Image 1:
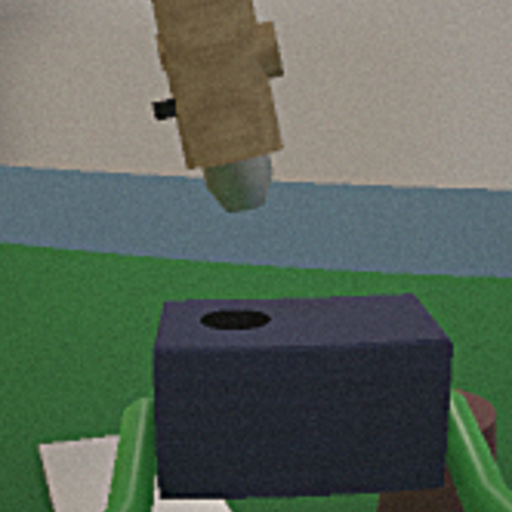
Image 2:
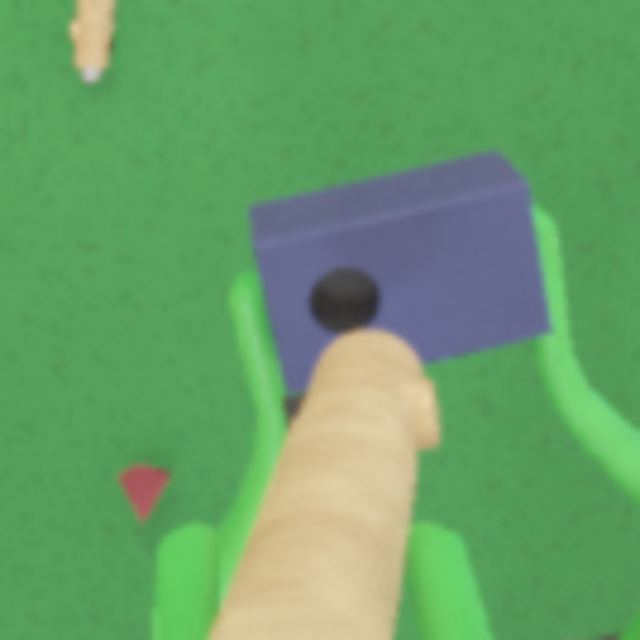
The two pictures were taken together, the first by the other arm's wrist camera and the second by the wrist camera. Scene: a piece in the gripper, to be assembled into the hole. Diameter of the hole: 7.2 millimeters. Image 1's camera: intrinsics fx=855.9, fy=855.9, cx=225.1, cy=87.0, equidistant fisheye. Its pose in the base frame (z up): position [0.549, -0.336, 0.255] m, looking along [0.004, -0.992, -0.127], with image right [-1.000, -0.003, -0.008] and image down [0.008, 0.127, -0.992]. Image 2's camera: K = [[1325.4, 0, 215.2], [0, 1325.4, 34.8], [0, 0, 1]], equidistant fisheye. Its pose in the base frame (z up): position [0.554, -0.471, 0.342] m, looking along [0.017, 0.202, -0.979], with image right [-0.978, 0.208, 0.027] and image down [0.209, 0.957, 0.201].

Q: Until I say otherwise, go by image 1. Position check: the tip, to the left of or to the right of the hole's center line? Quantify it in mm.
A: right, 1.1 mm
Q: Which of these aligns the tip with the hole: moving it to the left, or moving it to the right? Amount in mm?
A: left, 1.1 mm
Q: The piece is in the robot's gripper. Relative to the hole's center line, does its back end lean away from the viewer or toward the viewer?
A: away
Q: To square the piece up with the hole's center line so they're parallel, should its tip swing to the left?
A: yes
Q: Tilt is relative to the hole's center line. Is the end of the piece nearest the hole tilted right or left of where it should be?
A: right
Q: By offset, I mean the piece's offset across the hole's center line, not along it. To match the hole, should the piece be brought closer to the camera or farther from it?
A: Farther
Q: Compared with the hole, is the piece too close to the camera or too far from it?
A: Too close
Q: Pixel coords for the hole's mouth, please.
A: (235,319)
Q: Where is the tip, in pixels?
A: (245,208)
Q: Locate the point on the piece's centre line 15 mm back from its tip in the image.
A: (213,55)
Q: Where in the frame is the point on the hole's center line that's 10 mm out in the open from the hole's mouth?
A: (234,224)
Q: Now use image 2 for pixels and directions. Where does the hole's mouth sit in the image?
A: (344,301)
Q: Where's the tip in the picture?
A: (373,362)
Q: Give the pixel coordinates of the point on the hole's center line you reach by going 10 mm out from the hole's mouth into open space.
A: (355,334)
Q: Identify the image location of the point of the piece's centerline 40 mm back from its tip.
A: (319,576)
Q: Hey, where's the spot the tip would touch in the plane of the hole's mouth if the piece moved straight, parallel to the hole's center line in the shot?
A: (360,319)
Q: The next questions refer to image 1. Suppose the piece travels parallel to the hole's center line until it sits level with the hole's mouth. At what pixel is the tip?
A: (246,326)
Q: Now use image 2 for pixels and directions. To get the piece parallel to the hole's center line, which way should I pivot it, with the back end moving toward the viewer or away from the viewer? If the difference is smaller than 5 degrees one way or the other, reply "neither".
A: neither
